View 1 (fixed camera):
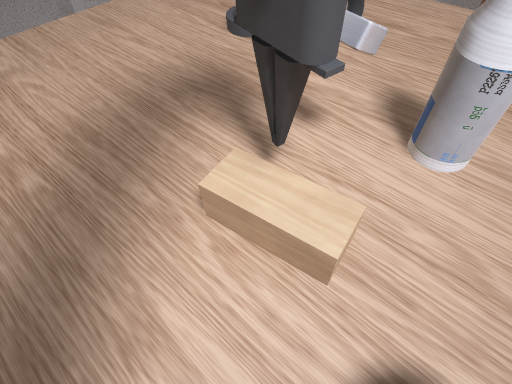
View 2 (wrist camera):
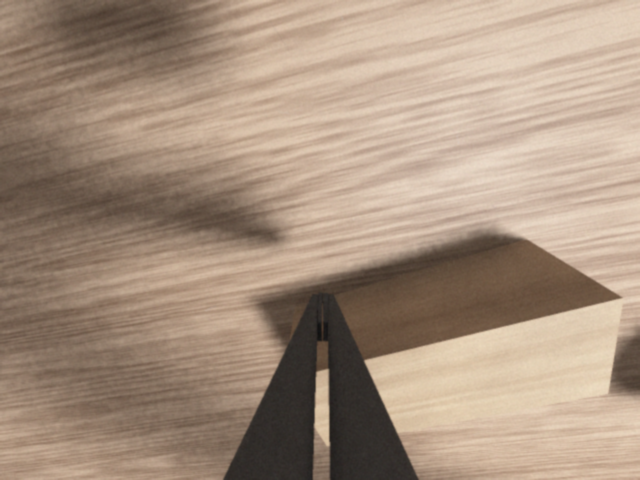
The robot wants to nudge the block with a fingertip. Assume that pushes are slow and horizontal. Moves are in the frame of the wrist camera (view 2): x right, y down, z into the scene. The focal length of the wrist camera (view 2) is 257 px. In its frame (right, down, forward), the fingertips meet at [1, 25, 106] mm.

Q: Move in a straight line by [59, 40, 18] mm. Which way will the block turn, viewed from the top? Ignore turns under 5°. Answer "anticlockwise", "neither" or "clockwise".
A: neither

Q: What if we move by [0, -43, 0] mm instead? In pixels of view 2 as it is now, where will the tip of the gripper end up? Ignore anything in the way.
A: [323, 197]

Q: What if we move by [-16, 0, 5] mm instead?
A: [285, 299]

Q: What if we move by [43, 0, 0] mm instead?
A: [427, 301]

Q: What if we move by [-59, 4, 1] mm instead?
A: [181, 310]

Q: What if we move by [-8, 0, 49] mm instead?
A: [308, 282]

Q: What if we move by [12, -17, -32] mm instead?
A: [366, 269]
